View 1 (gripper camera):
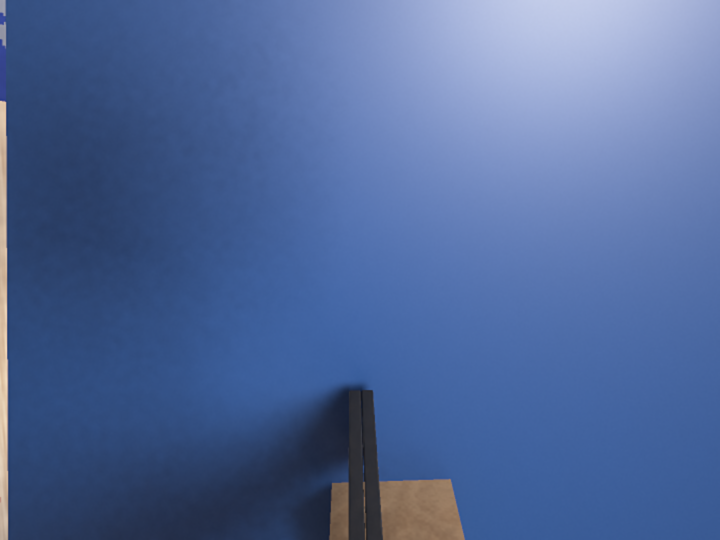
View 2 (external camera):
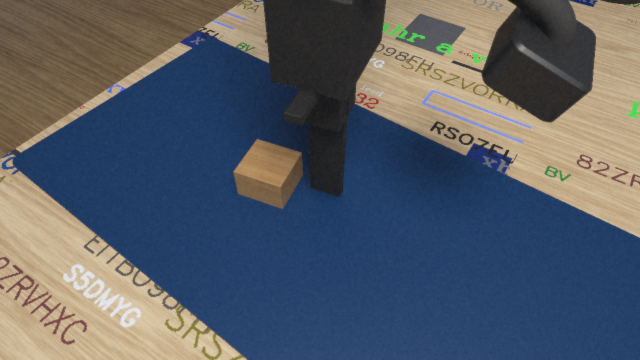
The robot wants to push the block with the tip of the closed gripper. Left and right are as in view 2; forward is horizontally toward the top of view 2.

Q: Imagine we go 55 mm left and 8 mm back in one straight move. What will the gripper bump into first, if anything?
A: The block
